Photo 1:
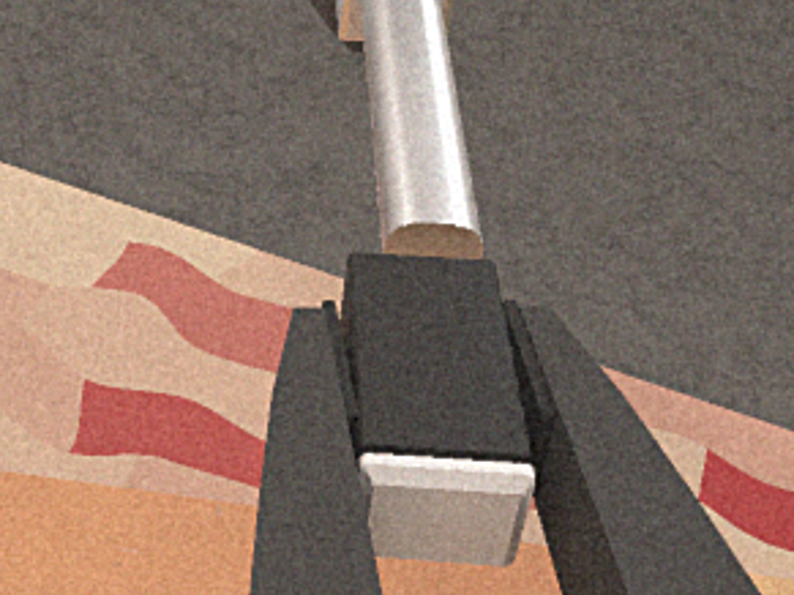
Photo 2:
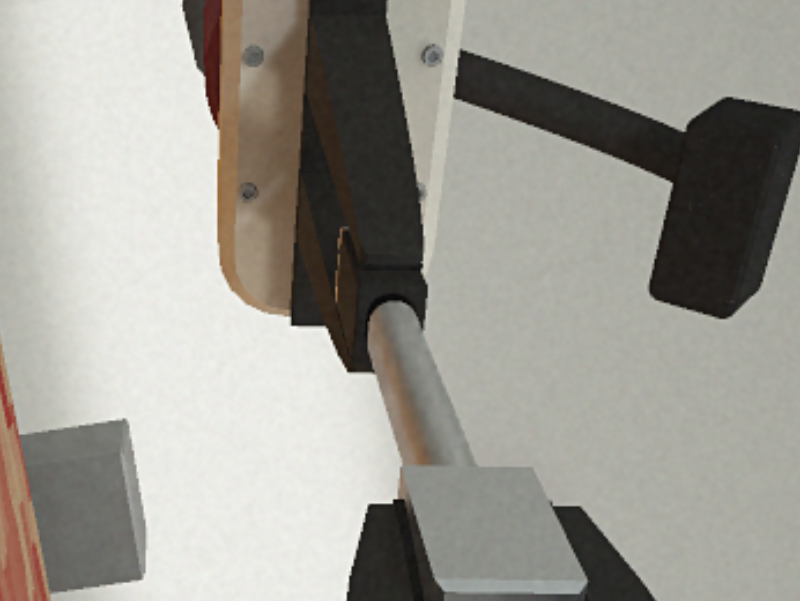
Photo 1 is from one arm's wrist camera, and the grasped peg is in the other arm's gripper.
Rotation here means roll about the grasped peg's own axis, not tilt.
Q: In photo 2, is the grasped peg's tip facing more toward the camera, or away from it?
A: away

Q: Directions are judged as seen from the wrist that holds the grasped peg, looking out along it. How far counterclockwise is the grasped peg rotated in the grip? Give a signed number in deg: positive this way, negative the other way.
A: 0
